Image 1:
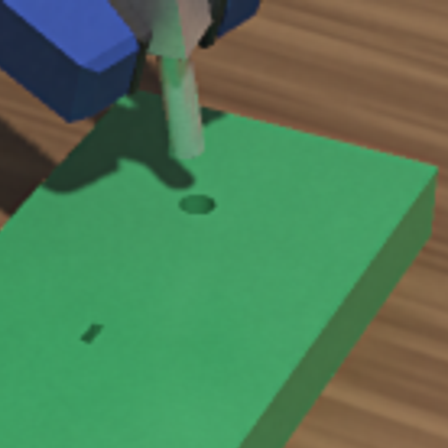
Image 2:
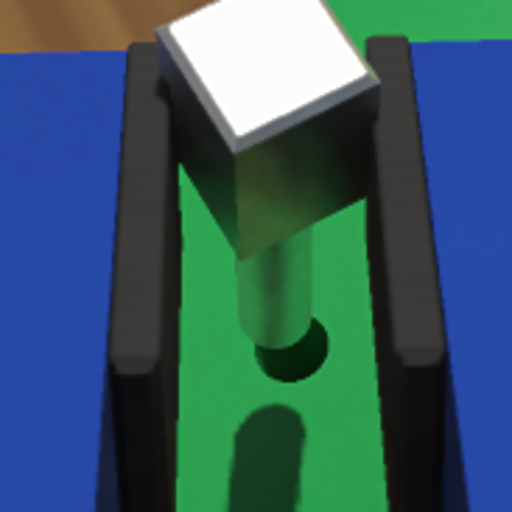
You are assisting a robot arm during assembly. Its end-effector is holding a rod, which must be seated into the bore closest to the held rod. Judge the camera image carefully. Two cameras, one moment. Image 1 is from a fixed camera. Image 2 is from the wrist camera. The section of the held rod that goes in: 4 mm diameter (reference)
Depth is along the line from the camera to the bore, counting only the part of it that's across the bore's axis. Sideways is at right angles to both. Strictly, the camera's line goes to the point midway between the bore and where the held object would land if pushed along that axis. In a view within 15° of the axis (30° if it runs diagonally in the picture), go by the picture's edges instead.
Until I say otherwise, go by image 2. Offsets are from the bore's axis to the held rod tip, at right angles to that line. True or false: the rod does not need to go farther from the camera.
False

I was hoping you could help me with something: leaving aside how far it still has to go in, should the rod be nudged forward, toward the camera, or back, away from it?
back

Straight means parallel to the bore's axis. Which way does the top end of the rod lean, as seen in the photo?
Right

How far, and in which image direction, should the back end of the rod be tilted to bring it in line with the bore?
11° to the left

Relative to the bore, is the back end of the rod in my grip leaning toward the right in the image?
Yes
